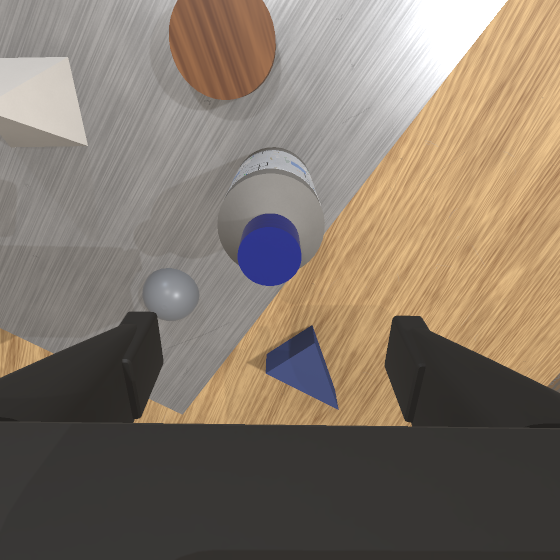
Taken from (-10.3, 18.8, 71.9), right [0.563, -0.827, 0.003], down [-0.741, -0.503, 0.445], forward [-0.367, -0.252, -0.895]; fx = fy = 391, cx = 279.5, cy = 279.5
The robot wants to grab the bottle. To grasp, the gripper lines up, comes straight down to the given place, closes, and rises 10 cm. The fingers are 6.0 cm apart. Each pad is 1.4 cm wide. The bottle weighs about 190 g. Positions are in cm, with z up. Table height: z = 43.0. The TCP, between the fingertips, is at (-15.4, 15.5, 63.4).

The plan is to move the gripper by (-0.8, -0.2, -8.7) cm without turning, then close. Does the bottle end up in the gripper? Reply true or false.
true

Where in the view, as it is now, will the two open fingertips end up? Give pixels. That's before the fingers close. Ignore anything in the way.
(207, 244) and (333, 246)

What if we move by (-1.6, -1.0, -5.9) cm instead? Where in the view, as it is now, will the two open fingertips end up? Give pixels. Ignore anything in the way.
(203, 294) and (345, 297)

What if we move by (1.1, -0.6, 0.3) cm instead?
(201, 325) and (439, 329)

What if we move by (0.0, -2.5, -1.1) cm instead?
(245, 356) and (441, 359)

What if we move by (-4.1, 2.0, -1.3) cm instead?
(58, 372) and (245, 375)

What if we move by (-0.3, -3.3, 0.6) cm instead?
(259, 413) and (476, 416)

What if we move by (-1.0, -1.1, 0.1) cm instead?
(179, 381) and (393, 384)

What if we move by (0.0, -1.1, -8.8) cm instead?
(232, 241) and (358, 243)

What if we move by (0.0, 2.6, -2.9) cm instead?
(109, 245) and (301, 249)
